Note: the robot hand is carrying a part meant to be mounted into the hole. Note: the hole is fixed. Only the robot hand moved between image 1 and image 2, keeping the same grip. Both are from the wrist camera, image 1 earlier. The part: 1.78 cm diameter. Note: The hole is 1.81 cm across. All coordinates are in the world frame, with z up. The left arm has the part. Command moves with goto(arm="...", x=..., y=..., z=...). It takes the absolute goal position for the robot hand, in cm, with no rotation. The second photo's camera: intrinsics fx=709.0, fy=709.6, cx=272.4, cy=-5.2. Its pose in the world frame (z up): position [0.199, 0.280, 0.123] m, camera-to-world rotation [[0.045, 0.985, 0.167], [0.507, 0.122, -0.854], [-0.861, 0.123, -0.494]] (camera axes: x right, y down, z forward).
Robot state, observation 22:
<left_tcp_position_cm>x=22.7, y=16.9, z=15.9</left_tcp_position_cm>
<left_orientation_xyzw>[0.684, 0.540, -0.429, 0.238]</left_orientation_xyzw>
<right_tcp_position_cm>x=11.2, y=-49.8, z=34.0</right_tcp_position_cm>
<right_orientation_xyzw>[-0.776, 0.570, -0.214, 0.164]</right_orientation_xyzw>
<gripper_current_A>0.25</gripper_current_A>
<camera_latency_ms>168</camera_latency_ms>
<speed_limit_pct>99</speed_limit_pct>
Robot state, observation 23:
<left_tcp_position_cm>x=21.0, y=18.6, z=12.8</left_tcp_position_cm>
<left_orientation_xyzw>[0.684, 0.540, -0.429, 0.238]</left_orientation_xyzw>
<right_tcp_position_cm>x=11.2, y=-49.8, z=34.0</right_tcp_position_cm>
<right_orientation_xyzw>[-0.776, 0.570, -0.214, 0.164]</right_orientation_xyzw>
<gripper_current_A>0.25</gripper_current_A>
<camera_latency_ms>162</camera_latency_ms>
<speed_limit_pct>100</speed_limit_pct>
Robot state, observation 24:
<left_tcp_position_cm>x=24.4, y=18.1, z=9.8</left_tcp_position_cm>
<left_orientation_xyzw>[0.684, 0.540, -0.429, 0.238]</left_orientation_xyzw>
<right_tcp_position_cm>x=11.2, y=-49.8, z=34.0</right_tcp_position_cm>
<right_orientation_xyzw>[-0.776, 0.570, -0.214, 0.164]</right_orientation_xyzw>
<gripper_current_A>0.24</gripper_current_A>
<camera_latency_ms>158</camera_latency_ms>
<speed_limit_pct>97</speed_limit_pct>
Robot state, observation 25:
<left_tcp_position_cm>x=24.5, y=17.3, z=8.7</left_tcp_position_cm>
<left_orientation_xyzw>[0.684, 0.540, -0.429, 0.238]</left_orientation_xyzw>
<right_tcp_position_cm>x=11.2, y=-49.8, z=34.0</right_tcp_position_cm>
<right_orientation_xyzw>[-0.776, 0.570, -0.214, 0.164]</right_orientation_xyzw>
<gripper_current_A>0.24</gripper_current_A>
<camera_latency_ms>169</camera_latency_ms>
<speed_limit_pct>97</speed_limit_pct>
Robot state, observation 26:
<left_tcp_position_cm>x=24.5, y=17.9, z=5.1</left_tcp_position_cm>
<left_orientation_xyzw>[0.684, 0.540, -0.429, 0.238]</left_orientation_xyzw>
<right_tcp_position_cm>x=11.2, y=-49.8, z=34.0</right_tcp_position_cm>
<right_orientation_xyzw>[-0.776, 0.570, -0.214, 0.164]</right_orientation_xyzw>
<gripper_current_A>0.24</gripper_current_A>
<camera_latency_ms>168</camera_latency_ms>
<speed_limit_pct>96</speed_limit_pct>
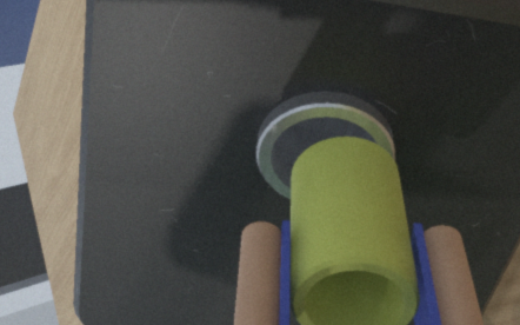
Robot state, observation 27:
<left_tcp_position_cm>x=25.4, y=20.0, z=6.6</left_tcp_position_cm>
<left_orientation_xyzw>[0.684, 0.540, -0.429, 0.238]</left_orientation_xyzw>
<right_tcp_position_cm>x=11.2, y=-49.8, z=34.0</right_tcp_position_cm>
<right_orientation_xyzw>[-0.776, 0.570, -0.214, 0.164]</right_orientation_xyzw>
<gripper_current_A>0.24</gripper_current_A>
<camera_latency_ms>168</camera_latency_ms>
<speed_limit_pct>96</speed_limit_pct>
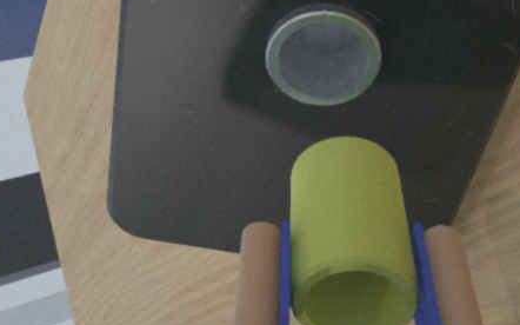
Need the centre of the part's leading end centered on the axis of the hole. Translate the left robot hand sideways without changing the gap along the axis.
goto(arm="left", x=25.0, y=19.9, z=6.9)

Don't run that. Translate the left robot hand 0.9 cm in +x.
goto(arm="left", x=26.3, y=20.0, z=6.6)
